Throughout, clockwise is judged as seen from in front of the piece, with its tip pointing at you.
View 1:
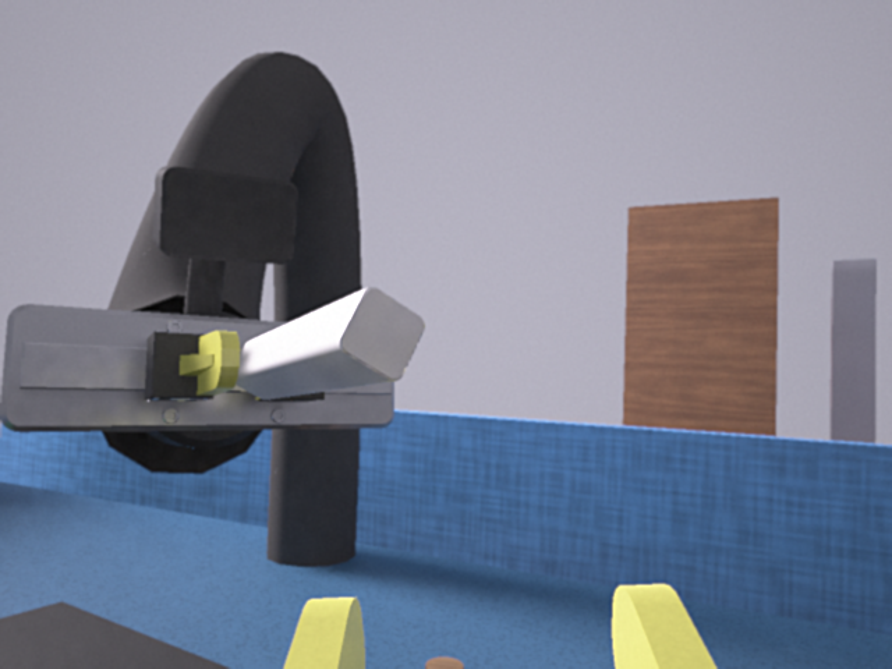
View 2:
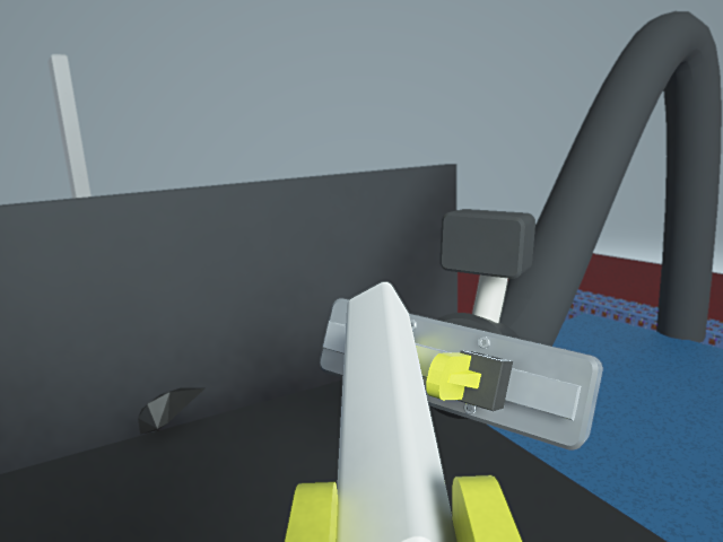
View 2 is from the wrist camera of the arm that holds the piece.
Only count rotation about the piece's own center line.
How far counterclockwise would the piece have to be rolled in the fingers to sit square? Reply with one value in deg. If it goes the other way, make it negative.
27
